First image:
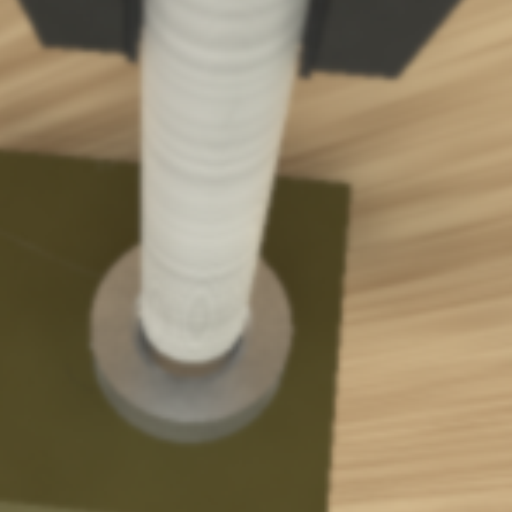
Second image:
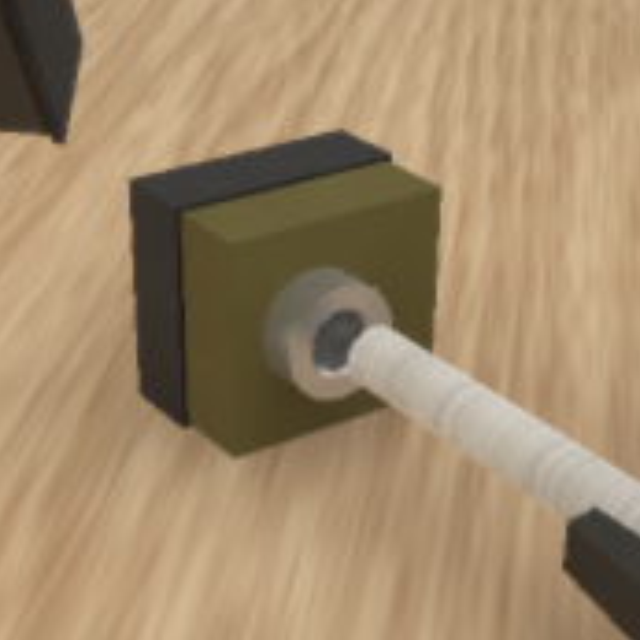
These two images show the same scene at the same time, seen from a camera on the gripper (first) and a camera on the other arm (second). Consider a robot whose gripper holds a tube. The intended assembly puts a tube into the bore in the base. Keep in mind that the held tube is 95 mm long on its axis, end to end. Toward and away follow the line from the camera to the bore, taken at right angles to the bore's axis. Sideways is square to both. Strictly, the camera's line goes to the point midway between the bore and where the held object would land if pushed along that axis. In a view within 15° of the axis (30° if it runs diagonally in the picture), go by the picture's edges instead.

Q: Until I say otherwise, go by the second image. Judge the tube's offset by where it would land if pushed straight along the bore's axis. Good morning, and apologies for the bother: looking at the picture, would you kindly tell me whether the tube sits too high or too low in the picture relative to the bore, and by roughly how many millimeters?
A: Too high, by 1 mm
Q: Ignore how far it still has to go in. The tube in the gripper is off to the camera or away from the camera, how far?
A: To the camera, 1 mm.
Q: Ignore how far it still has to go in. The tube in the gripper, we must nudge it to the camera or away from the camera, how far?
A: Away from the camera, 1 mm.
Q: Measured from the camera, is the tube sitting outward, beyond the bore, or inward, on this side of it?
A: Inward
